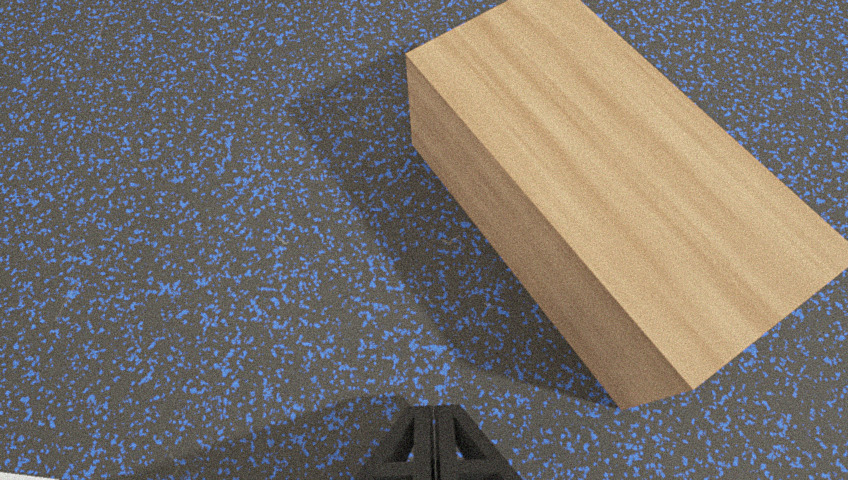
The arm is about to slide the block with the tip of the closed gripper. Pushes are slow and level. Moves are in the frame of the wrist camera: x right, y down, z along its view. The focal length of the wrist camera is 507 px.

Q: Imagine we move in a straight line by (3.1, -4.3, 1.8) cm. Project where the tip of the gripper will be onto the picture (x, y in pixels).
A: (560, 213)

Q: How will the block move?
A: It slides along with almost no turn.

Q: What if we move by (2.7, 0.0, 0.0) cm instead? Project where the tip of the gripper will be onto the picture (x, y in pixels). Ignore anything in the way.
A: (565, 416)

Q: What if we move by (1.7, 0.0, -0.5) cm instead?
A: (520, 424)
